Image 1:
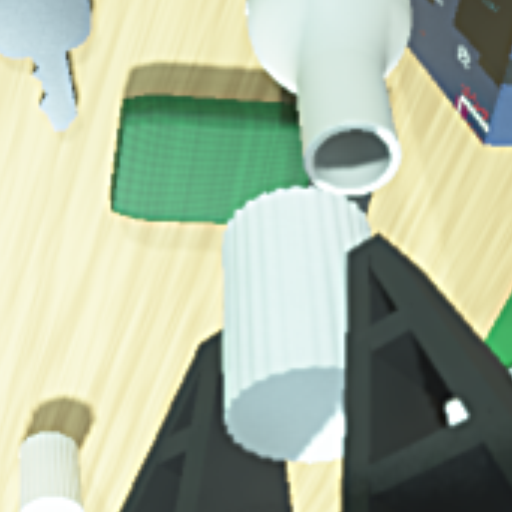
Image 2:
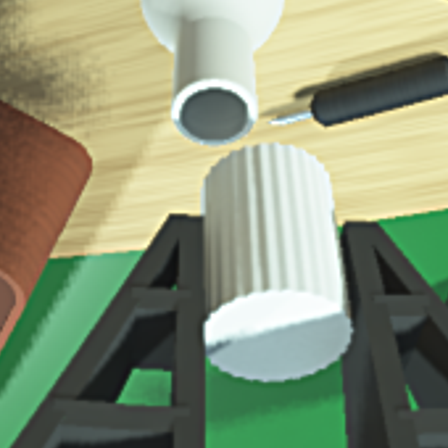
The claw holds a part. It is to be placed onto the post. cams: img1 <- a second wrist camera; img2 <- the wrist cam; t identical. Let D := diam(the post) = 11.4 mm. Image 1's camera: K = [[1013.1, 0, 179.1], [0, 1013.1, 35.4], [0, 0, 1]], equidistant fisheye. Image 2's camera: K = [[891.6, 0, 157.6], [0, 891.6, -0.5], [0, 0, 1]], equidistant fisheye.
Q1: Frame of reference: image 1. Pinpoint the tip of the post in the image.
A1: [352, 160]

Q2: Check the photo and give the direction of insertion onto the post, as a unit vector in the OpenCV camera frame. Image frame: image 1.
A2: [0.03, -0.55, 0.83]

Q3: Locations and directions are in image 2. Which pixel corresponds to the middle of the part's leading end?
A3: [265, 192]

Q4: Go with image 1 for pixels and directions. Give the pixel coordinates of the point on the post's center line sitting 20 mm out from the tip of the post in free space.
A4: [371, 288]

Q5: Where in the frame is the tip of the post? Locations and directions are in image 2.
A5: [214, 114]

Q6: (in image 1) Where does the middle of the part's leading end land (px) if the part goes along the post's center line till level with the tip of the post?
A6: [291, 175]

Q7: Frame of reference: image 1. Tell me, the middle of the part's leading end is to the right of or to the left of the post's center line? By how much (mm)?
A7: 7.3 mm left

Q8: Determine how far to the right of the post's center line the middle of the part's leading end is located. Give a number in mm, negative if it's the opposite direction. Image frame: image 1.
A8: -7.3

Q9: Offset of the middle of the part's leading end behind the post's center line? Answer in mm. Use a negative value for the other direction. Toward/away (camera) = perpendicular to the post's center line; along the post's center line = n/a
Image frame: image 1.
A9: 1.2

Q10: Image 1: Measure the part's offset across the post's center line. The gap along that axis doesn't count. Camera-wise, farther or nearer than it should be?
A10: Farther

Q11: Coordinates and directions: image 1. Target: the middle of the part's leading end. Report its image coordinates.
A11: [296, 241]

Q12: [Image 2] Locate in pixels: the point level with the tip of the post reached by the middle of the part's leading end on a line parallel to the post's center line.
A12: [261, 135]

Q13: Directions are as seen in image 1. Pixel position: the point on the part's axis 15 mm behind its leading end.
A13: [306, 349]
